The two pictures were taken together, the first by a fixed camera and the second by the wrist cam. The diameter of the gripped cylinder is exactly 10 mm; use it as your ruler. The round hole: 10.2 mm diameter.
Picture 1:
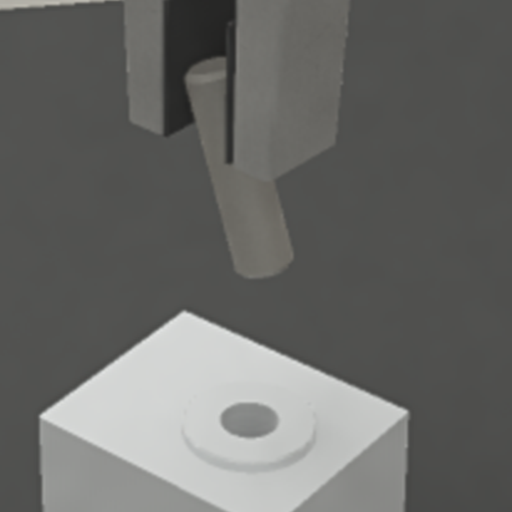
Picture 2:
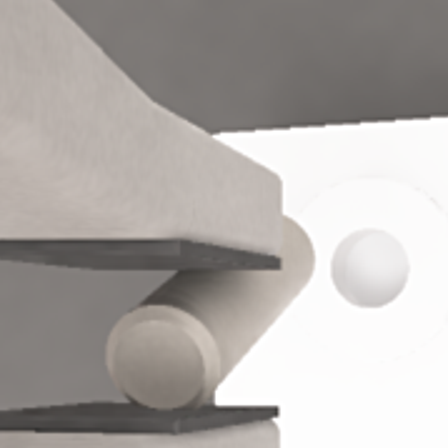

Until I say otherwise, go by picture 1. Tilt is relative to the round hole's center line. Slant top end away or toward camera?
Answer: toward
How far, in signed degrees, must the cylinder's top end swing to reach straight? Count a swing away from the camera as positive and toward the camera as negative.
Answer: -11°
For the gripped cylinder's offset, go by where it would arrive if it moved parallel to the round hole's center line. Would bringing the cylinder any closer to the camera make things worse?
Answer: No
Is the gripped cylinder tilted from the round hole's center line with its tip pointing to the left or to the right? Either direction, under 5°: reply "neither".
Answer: Right
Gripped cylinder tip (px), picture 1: (266, 268)
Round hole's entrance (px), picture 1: (249, 420)
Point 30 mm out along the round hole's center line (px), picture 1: (250, 273)
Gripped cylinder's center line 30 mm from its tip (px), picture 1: (222, 102)
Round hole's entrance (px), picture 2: (369, 268)
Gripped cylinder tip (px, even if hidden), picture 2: (272, 254)
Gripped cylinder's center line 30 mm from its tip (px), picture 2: (183, 341)
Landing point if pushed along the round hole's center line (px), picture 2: (339, 267)
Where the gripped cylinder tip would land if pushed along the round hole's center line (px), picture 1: (264, 410)
